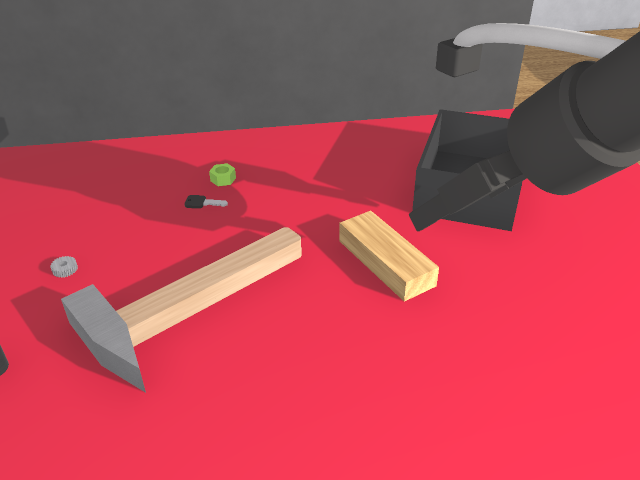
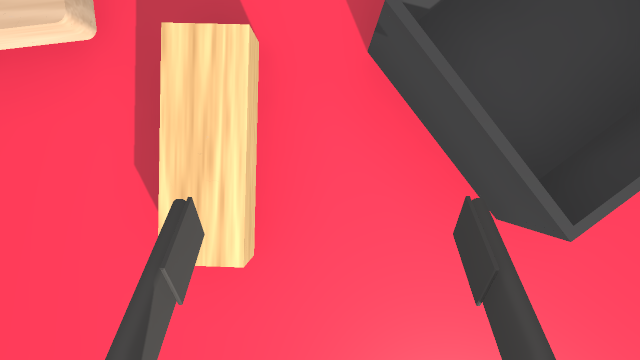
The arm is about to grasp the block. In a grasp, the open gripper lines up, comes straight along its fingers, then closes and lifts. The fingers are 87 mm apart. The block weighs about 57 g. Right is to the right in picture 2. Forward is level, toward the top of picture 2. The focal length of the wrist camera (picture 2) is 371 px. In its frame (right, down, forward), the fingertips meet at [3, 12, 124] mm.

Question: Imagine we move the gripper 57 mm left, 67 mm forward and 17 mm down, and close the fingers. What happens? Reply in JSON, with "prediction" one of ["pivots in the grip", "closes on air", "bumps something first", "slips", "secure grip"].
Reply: {"prediction": "closes on air"}

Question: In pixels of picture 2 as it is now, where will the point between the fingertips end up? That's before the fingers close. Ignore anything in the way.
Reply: [177, 33]

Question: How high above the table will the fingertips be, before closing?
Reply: 44 mm

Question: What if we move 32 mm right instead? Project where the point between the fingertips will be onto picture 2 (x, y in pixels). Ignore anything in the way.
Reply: [425, 216]

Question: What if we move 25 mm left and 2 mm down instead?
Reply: [256, 214]

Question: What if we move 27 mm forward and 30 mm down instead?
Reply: [327, 141]
